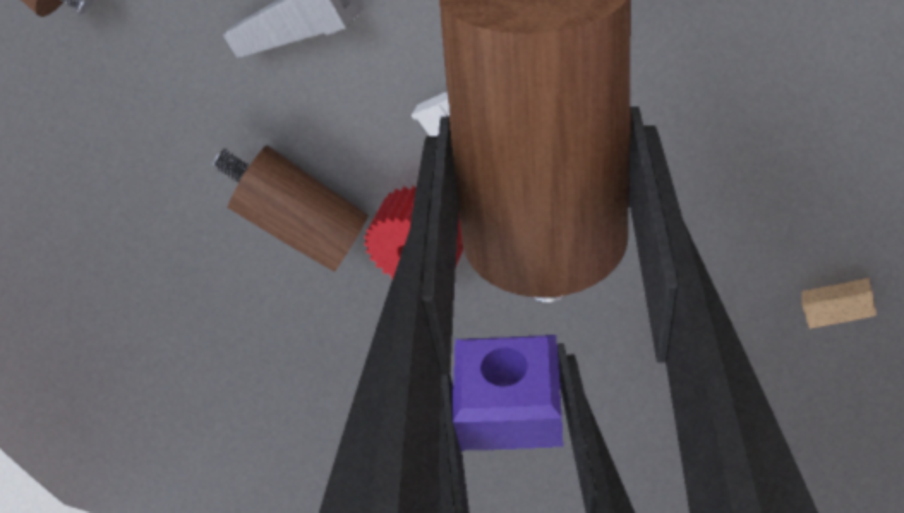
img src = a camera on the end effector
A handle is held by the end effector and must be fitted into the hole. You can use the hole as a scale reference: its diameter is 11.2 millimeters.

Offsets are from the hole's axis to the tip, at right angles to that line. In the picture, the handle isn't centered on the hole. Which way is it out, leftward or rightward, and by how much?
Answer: Rightward, 11 mm
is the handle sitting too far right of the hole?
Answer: yes
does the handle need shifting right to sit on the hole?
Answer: no
